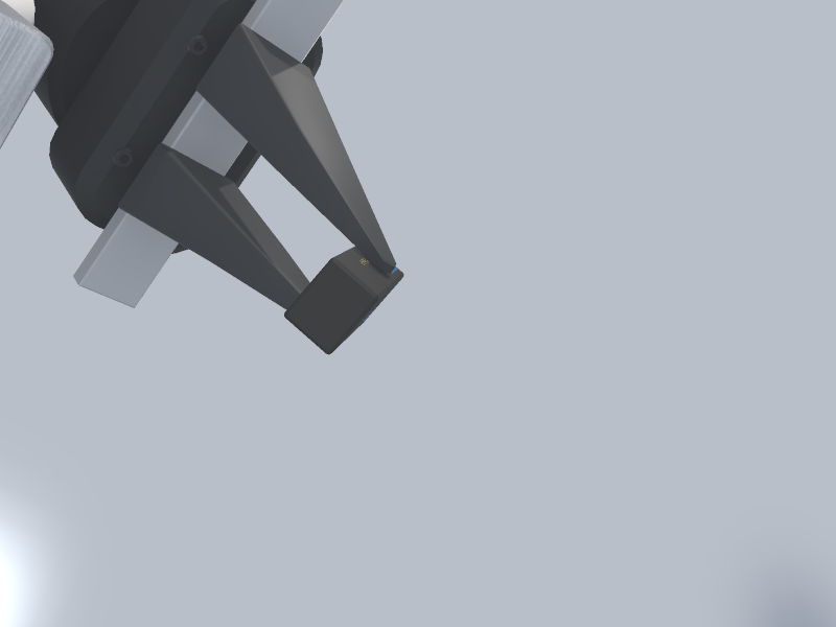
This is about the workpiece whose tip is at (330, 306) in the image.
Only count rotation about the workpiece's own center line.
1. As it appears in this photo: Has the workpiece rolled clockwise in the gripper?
yes

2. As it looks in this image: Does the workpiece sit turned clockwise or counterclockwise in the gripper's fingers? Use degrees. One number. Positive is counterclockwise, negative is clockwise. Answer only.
-5

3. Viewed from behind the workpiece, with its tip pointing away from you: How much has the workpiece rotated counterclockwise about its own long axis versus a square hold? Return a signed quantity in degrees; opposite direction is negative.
+5
